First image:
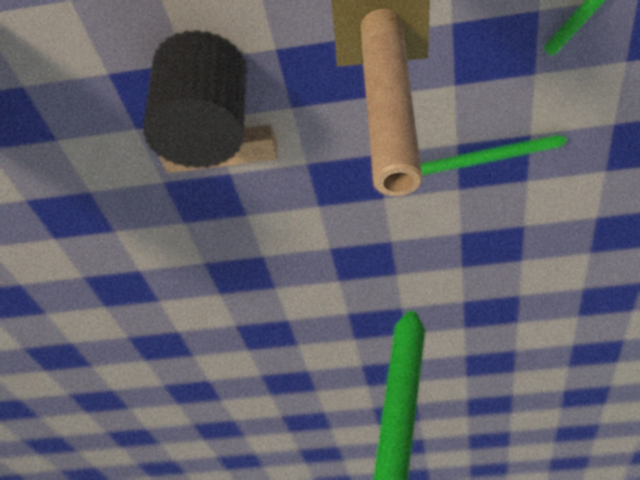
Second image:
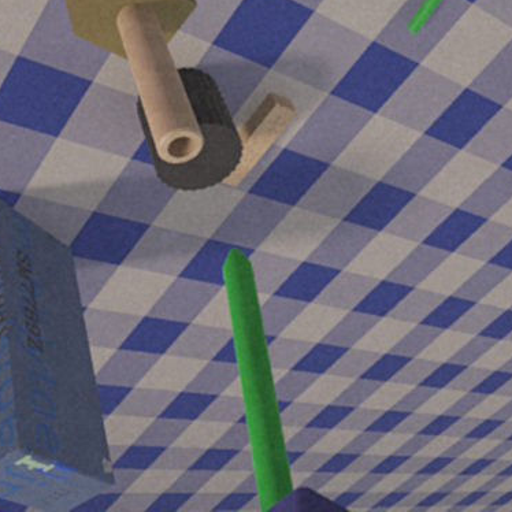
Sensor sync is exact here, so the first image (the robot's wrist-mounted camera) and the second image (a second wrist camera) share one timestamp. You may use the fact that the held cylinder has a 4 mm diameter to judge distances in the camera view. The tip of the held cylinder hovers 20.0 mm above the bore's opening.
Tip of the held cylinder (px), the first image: x=412, y=313
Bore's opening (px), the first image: x=398, y=182
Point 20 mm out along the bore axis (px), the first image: x=410, y=301
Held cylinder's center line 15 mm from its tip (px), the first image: x=398, y=418
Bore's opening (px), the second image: x=181, y=147
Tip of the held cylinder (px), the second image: x=234, y=251
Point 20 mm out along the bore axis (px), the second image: x=216, y=246
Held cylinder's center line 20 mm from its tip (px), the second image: x=259, y=392
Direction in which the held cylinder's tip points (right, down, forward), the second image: [-0.16, -0.81, 0.56]
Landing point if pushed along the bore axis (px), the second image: x=198, y=153
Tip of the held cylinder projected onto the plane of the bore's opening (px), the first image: x=399, y=196

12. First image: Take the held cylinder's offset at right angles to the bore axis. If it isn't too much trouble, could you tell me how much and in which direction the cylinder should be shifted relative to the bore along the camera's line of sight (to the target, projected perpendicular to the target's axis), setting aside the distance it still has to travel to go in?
3 mm toward the camera

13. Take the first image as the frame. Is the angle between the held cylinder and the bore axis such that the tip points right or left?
Right

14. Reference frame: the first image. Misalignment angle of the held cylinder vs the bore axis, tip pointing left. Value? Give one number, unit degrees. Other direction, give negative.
-12

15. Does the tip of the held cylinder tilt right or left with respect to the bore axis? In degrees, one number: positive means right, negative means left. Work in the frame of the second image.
9

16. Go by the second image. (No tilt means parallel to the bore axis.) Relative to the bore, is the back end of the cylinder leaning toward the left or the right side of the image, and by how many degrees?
Toward the left side, 9 degrees
